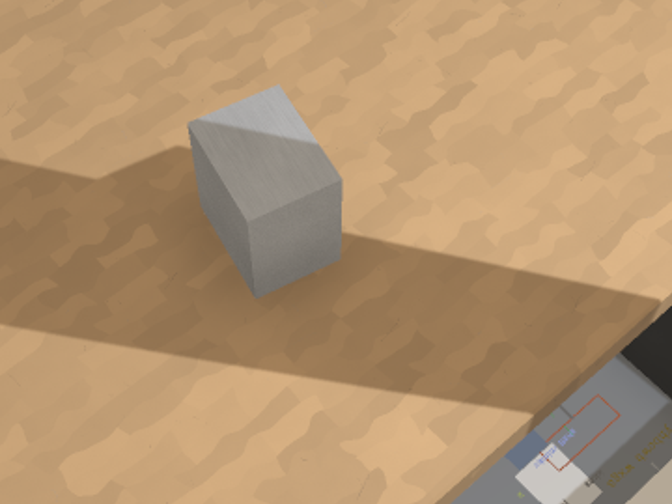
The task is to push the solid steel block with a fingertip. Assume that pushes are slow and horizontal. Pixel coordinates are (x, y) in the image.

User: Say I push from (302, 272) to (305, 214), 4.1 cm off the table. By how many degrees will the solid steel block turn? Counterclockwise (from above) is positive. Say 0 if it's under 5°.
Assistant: 11
